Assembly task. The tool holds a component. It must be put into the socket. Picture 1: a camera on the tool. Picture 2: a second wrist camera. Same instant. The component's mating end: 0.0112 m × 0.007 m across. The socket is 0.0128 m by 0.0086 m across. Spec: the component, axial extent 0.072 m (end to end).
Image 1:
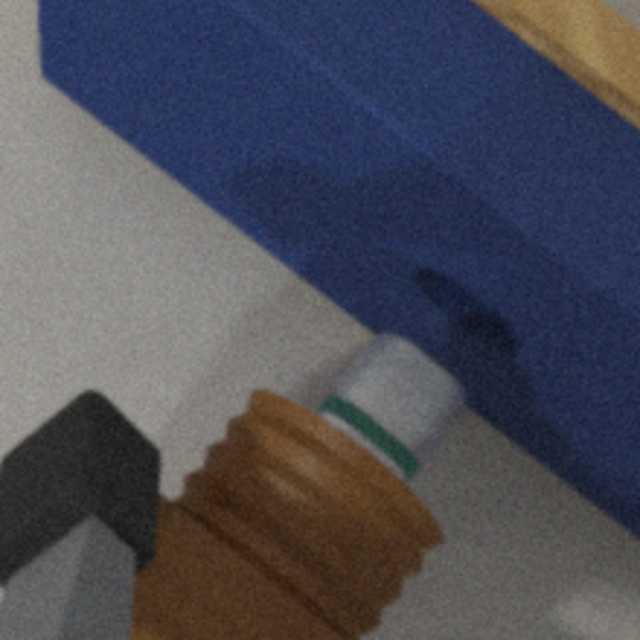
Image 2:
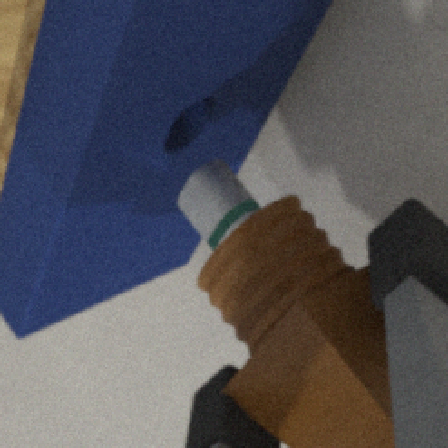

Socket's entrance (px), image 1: [466, 314]
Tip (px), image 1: [423, 368]
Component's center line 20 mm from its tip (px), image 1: [298, 530]
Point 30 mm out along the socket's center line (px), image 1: [287, 544]
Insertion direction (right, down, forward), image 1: [0.60, -0.78, 0.17]
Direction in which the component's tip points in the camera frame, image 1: [0.60, -0.78, 0.16]
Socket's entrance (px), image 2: [192, 126]
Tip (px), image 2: [199, 182]
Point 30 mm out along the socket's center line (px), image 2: [303, 272]
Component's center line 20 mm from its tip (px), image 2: [277, 282]
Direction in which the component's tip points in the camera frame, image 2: [-0.61, -0.78, 0.15]
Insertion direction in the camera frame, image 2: [-0.59, -0.79, 0.16]
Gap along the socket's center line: 0.9 cm
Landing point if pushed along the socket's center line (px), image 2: [164, 135]
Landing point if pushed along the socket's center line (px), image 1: [480, 295]

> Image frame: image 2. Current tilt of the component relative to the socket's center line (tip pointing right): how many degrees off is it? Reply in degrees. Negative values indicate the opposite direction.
-0.9

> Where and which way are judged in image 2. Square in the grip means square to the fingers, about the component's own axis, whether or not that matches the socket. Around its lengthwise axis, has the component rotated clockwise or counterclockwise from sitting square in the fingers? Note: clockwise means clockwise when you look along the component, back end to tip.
Counterclockwise

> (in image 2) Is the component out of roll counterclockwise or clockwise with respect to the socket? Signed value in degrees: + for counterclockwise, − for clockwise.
-5.7

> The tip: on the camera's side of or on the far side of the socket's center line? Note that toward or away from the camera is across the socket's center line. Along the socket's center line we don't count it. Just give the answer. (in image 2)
Camera's side

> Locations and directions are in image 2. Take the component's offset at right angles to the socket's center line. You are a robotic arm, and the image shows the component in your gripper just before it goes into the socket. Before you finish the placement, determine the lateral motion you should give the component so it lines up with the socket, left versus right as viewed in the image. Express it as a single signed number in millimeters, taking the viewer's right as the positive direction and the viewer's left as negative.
+4 mm

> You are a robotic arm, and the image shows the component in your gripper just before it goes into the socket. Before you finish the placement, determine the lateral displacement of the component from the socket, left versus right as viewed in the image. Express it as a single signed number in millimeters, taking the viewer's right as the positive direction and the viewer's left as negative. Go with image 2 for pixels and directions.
-4 mm
